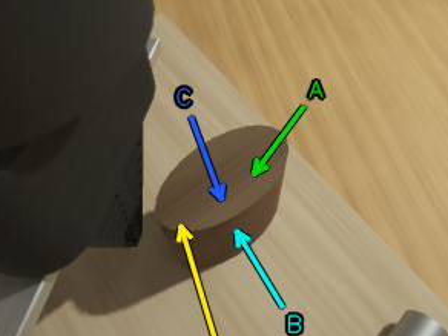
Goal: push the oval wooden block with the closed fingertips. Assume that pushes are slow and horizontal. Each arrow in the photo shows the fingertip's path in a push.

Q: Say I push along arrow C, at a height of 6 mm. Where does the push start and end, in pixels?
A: From [191, 117] to [221, 198]

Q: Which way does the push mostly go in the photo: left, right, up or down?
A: down

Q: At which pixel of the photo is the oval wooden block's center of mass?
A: [226, 200]

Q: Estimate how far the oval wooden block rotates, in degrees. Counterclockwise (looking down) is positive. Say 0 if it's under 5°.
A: 0
